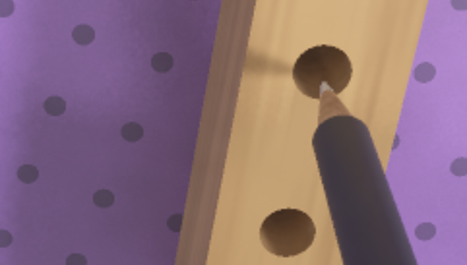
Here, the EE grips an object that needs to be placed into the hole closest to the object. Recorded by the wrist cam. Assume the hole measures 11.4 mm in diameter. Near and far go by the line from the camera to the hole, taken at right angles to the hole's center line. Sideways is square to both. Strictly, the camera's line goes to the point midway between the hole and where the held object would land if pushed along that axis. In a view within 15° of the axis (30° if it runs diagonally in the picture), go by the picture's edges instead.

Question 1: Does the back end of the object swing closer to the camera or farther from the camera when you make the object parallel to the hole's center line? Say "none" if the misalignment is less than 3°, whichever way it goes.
none
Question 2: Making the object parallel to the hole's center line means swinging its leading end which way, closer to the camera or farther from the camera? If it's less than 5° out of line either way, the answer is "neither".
neither
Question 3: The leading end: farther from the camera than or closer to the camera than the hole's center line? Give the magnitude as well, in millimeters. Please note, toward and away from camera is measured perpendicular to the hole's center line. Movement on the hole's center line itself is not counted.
0.9 mm farther
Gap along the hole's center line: 3.0 mm
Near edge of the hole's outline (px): (312,47)
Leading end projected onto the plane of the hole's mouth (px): (321,77)
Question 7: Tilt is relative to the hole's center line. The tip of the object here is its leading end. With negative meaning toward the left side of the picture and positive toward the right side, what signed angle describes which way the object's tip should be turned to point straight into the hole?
-2°
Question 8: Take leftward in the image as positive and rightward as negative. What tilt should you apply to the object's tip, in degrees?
2°
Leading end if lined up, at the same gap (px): (325,79)
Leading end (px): (323,84)
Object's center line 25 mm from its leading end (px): (346,155)
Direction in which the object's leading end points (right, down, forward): [0.01, -0.37, 0.93]
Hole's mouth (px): (322,72)
